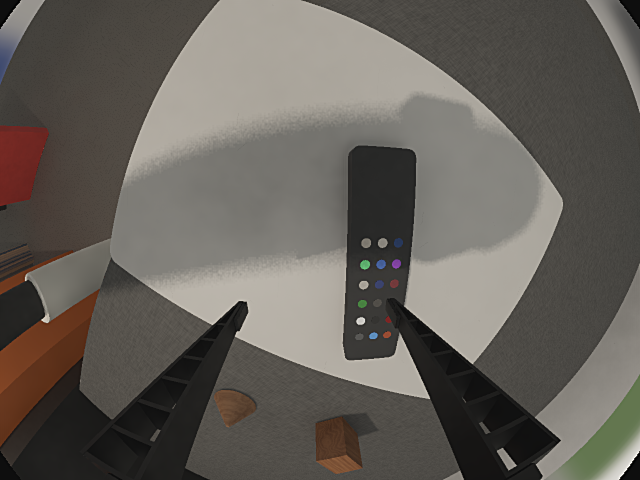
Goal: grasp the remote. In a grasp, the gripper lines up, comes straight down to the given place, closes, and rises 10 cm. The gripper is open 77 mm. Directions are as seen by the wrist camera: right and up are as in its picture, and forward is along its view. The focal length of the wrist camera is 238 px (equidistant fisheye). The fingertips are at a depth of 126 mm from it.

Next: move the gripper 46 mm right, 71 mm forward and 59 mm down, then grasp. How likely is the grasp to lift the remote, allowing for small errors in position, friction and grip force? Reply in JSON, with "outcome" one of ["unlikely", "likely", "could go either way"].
{"outcome": "likely"}

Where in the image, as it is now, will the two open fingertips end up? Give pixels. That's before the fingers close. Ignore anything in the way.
[326, 348] and [408, 341]
